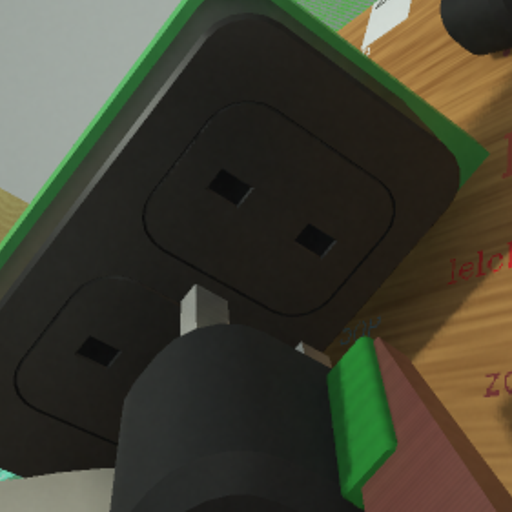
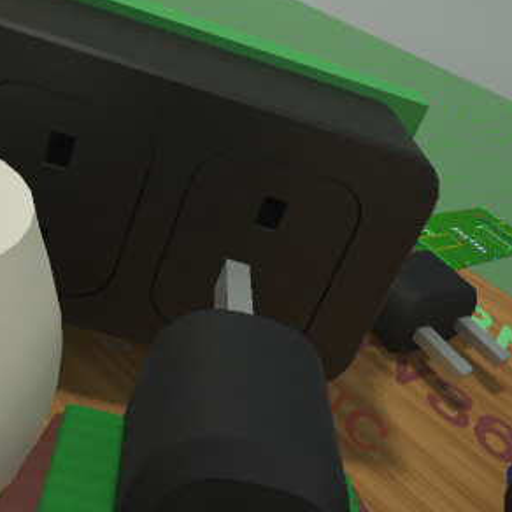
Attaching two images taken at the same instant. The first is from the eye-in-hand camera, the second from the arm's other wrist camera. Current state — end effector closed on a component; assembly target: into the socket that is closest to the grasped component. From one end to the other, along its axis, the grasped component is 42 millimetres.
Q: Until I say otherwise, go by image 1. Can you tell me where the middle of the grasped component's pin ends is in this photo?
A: (257,328)

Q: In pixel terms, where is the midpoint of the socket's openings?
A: (273,215)

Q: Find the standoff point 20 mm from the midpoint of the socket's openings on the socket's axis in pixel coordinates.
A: (287,274)

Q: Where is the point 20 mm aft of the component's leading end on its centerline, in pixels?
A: (272,425)

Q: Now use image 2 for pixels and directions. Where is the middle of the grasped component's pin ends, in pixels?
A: (210,324)

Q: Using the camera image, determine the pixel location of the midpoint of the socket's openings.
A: (252,256)

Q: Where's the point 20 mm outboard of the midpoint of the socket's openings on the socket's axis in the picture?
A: (258,322)

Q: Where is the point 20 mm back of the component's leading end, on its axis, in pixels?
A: (209,422)

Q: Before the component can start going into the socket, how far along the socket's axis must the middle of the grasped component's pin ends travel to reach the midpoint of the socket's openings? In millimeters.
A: 23.9 mm

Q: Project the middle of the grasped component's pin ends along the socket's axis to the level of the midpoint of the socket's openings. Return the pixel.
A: (211,244)

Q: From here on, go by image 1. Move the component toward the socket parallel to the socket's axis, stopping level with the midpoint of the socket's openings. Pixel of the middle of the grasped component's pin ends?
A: (245,249)

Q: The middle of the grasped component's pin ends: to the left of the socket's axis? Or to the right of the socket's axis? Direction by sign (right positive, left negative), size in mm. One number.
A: -6.8

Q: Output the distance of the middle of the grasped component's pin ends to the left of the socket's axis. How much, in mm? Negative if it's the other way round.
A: 6.8

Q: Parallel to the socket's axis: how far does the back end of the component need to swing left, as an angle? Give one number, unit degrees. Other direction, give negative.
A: 0

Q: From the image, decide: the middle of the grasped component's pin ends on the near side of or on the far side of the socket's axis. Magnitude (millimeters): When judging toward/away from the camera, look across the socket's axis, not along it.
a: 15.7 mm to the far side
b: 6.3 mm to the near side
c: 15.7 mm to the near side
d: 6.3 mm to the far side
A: d

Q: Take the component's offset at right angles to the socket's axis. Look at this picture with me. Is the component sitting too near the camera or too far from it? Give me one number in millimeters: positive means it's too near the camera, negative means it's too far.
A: -6.3 mm

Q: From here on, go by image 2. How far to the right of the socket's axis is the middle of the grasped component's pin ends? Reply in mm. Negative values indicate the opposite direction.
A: -8.6

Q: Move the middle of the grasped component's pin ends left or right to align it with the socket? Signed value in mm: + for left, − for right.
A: -8.6
